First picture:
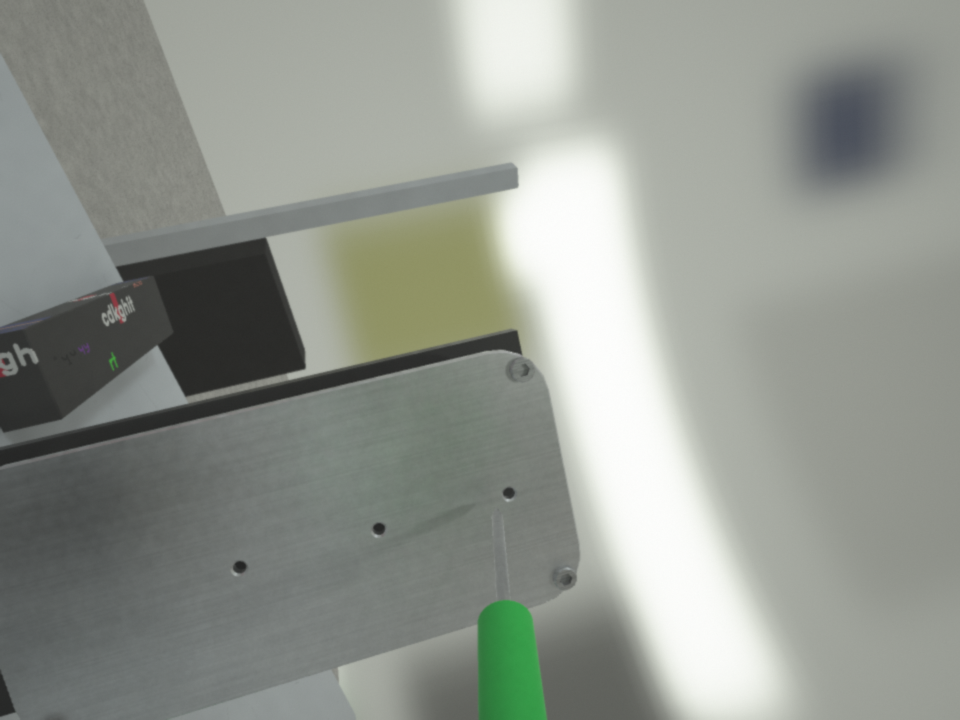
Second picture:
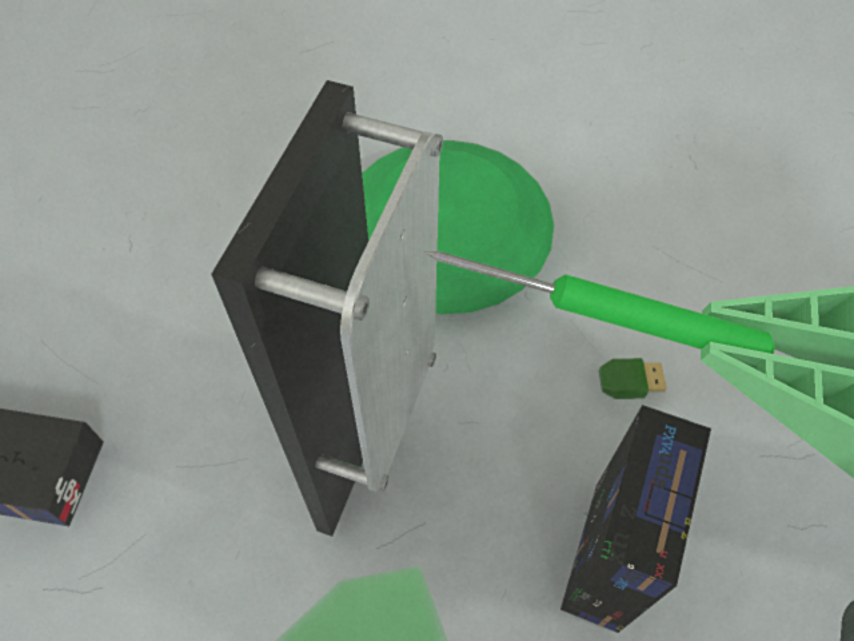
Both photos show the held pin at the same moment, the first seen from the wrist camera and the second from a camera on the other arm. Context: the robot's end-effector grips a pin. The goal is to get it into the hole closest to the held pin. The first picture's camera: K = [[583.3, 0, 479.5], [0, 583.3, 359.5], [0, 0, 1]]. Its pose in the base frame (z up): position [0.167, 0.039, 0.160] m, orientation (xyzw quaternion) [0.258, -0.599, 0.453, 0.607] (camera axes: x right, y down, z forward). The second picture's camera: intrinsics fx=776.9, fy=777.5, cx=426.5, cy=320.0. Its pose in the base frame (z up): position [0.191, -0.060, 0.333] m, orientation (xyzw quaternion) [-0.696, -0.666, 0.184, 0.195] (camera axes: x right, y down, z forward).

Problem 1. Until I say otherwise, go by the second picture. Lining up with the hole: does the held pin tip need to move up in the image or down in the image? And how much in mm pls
up, 2 mm

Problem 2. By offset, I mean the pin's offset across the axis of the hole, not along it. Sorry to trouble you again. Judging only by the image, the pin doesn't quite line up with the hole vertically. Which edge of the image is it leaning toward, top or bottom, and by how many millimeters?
Bottom, 2 mm

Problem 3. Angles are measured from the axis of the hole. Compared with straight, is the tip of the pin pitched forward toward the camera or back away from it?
The tip is pitched forward toward the camera.

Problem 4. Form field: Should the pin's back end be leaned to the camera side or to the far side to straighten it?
The back end should be leaned 14° to the camera side.

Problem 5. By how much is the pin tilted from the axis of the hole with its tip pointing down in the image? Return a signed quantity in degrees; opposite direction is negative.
0

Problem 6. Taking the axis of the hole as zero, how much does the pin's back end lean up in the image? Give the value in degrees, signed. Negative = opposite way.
0

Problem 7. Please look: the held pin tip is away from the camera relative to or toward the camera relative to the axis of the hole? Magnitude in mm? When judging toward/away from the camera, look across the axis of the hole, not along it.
away, 4 mm
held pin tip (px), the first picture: (496, 508)
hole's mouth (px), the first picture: (509, 493)
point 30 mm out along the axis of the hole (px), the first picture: (546, 548)
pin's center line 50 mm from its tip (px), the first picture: (510, 696)
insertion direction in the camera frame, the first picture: [-0.18, -0.10, 0.98]
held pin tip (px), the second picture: (424, 251)
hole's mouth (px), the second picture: (402, 235)
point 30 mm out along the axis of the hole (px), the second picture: (519, 269)
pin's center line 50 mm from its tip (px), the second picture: (613, 306)
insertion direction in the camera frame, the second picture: [-0.94, -0.28, 0.17]
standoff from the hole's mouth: 6 mm
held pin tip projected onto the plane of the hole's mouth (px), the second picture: (403, 245)
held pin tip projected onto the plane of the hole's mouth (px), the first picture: (491, 499)

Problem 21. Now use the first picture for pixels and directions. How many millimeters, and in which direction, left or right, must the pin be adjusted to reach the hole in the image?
4 mm, right

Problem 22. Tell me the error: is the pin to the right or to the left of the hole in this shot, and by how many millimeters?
To the left, 4 millimeters
